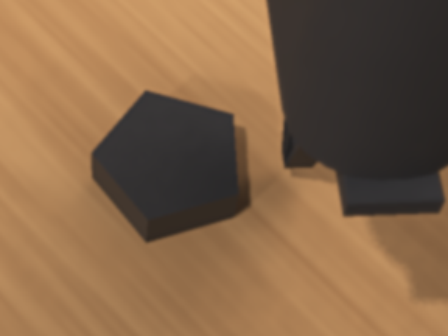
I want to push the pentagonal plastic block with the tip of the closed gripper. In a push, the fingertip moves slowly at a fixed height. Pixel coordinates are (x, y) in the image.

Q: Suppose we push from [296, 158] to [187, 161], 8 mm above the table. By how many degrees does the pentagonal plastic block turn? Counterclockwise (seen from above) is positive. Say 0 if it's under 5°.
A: 0

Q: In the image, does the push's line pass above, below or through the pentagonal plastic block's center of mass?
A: Through it

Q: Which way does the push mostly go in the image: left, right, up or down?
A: left
